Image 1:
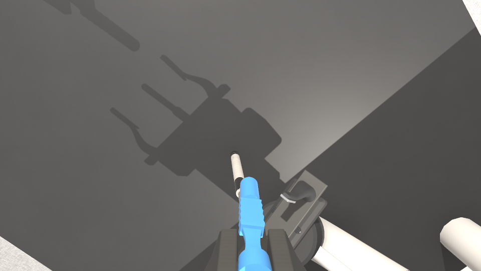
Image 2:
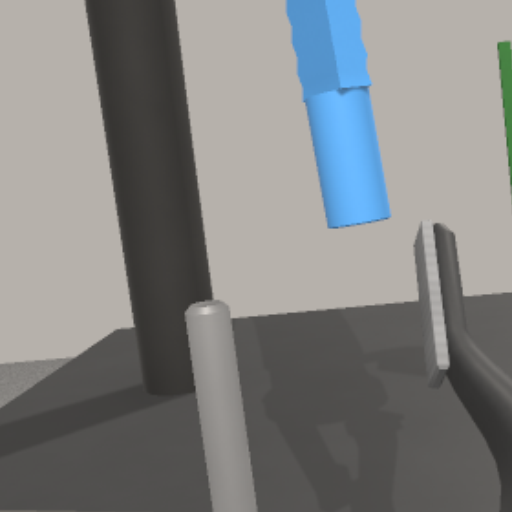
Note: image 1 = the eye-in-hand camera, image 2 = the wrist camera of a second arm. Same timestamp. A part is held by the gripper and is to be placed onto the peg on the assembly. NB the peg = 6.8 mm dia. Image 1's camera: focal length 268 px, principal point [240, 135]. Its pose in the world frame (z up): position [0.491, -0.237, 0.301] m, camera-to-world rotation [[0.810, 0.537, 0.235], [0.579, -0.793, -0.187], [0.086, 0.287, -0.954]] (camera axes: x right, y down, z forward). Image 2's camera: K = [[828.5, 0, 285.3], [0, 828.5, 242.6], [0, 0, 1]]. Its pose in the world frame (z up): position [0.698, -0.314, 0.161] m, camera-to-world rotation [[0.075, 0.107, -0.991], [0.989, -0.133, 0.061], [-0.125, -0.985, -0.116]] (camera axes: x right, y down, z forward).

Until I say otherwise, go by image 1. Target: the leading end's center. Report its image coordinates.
[248, 184]
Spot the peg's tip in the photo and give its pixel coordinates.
[247, 224]
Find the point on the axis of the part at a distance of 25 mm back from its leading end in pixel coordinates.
[250, 205]
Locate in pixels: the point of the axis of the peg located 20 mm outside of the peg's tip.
[251, 243]
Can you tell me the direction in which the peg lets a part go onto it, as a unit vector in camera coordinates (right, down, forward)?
[-0.09, -0.29, 0.95]
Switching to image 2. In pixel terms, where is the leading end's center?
[359, 223]
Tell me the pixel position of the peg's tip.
[206, 303]
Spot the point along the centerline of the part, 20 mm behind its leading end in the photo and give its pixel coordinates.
[339, 111]
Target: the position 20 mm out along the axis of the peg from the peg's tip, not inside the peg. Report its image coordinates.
[187, 172]
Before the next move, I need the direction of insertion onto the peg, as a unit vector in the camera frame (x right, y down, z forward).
[0.13, 0.99, 0.12]
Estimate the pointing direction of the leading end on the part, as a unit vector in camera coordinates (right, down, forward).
[0.18, 0.98, 0.05]
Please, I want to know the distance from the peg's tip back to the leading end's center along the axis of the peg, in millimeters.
7.0
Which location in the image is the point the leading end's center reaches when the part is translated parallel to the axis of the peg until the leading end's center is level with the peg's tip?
[364, 262]
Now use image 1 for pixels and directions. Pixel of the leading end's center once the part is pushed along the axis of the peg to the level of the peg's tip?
[247, 179]
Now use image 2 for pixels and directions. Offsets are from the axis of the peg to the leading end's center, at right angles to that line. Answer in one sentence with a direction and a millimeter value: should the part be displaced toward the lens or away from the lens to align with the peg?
It should be displaced 21.8 mm toward the lens.
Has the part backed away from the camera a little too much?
Yes
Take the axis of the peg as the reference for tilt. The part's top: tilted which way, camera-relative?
Away from the camera.
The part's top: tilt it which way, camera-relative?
Toward the camera.
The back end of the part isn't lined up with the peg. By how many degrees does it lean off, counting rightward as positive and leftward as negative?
-3.1°
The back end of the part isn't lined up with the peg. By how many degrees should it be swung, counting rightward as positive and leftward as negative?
+3.1°
